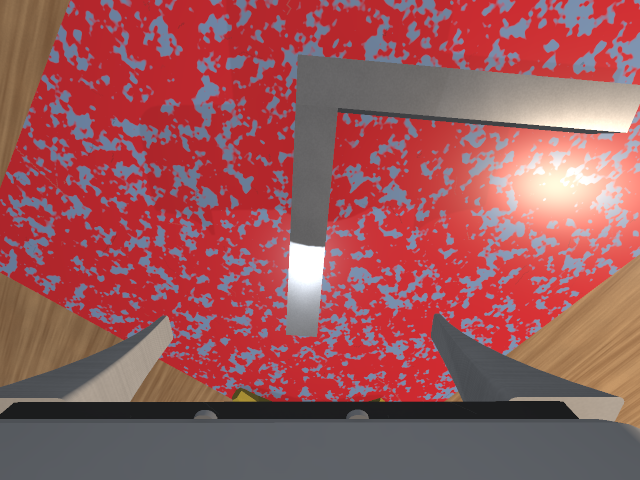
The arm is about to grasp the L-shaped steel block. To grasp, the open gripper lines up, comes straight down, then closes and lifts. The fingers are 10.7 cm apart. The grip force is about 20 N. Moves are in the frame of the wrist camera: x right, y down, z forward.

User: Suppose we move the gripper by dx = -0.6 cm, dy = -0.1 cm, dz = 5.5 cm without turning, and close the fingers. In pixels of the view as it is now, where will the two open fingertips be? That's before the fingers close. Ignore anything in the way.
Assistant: (211, 296) and (384, 294)

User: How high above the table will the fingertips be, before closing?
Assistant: 0.5 cm

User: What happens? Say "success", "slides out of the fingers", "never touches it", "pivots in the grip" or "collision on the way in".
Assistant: pivots in the grip

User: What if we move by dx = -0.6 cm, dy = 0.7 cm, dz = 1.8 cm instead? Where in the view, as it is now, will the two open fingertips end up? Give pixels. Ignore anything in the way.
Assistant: (179, 328) and (403, 327)

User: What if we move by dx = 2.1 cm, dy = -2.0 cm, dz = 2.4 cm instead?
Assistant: (239, 271) and (455, 269)

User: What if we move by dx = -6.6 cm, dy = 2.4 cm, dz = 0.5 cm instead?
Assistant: (23, 377) and (270, 376)
